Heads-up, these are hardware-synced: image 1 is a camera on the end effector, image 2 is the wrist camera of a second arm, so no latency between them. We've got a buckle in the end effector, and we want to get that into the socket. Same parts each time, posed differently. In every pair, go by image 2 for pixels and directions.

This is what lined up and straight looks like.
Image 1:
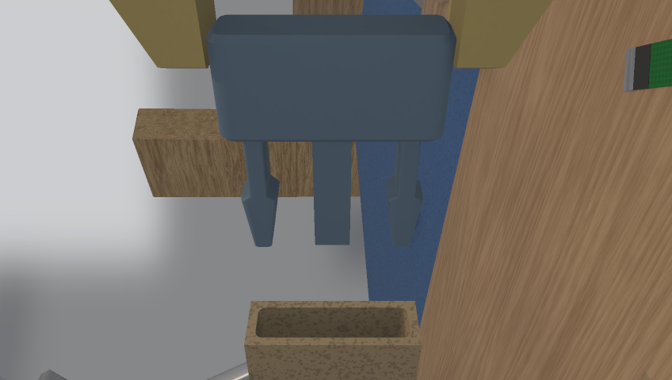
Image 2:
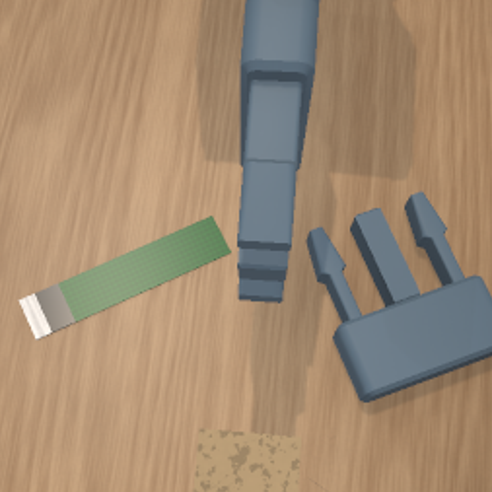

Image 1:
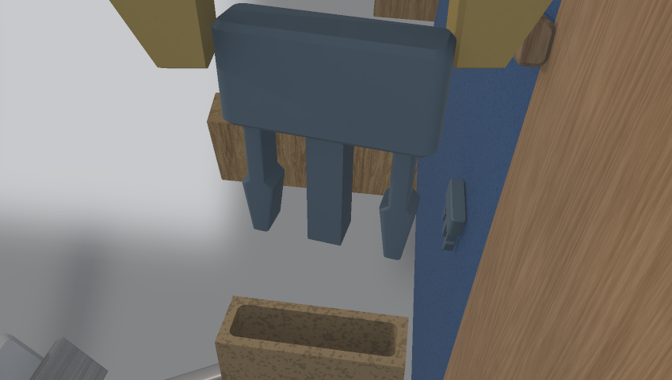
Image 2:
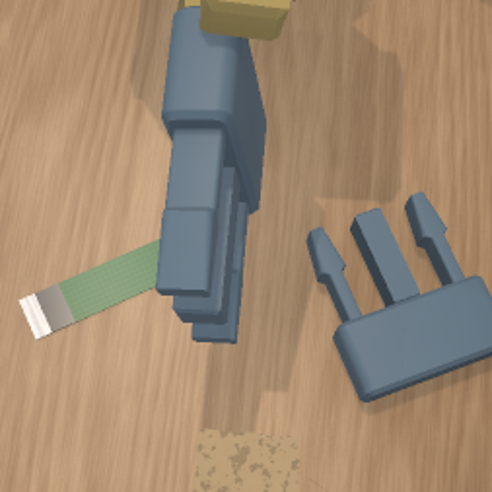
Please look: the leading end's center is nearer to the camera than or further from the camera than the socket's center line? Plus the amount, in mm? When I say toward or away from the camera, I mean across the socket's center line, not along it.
2.1 mm further
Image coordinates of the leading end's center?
(199,318)
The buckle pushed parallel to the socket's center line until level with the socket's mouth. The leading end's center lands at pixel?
(188,446)
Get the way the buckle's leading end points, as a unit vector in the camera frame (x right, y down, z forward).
[-0.11, 0.96, -0.25]
